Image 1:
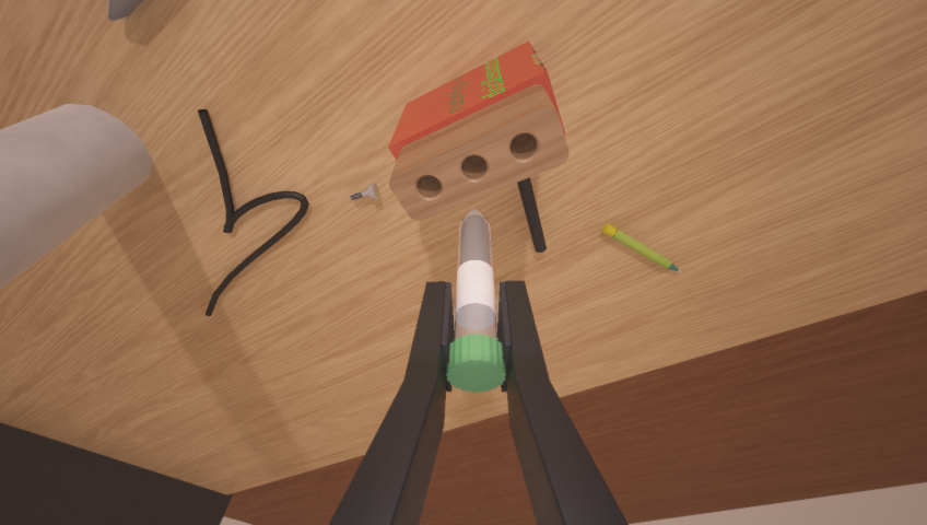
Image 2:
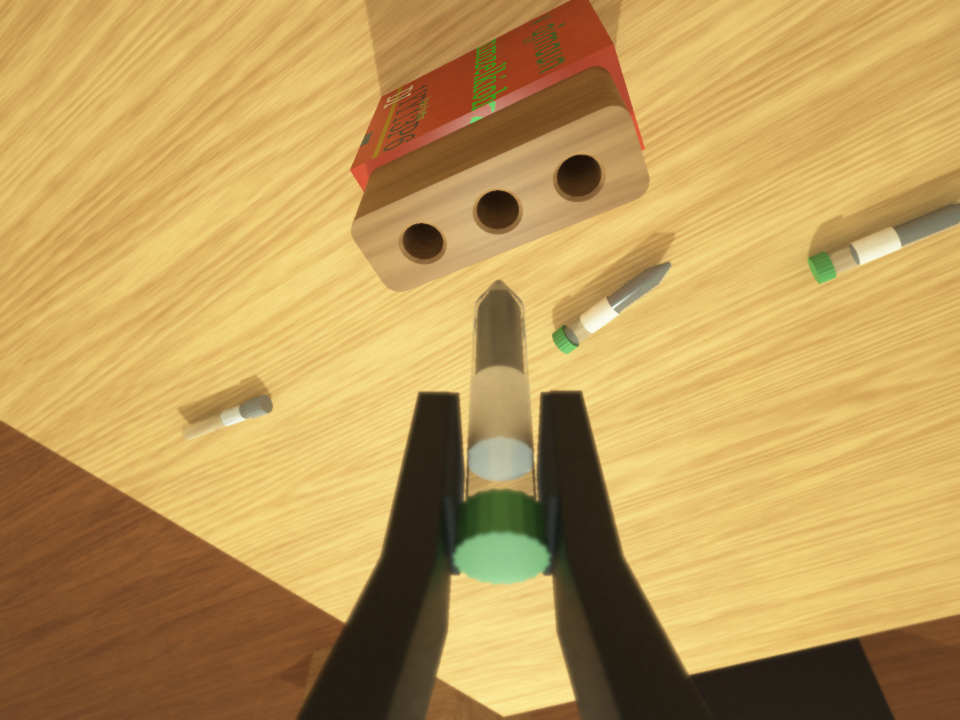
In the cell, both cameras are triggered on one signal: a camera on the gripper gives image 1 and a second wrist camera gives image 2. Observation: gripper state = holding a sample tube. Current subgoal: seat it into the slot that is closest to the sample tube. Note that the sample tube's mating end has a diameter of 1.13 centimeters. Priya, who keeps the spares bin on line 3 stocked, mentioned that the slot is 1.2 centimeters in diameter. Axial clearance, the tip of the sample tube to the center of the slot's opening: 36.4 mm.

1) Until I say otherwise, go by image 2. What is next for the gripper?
It's lined up and straight, so slide it straight in.
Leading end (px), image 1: (474, 212)
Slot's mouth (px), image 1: (474, 168)
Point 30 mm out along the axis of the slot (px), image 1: (474, 203)
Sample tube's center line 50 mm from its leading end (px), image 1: (475, 309)
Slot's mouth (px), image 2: (497, 212)
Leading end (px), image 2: (498, 284)
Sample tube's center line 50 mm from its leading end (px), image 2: (500, 447)
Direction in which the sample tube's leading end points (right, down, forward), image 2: [0.02, -0.66, 0.76]
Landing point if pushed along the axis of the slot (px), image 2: (498, 211)
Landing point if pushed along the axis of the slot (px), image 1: (474, 168)
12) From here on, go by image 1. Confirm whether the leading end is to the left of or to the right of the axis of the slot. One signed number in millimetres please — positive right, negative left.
0
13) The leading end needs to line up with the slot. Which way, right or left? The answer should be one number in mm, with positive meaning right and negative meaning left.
0
